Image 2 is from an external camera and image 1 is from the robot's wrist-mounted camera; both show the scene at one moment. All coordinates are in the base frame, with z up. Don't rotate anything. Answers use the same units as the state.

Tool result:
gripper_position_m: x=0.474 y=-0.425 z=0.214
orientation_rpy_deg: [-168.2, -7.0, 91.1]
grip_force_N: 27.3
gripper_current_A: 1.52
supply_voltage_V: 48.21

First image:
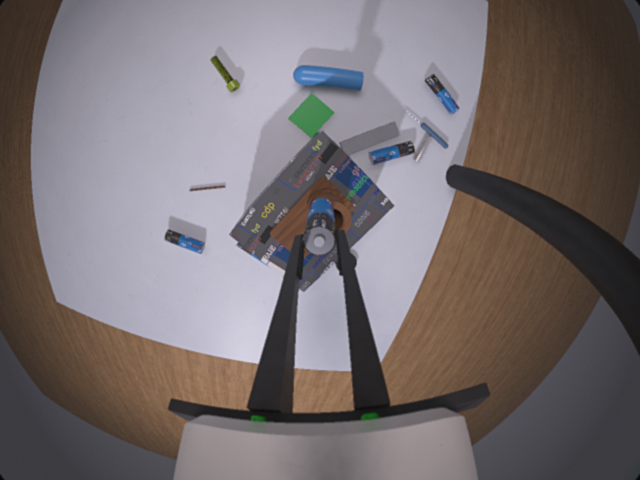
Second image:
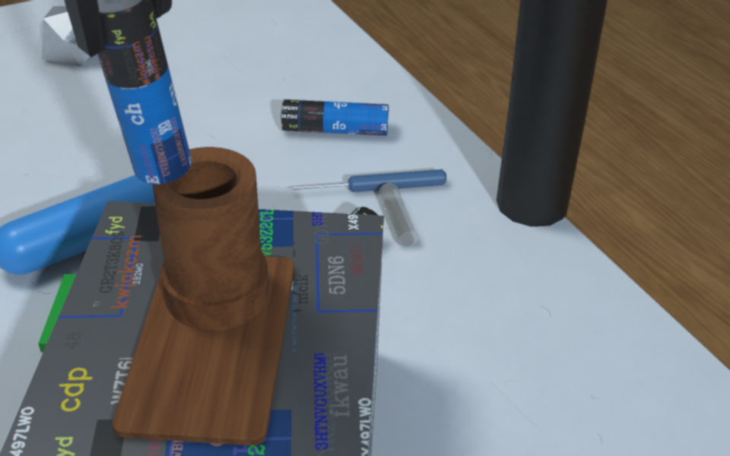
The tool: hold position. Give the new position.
x=0.474 y=-0.425 z=0.214
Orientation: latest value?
[-168.2, -7.0, 91.1]
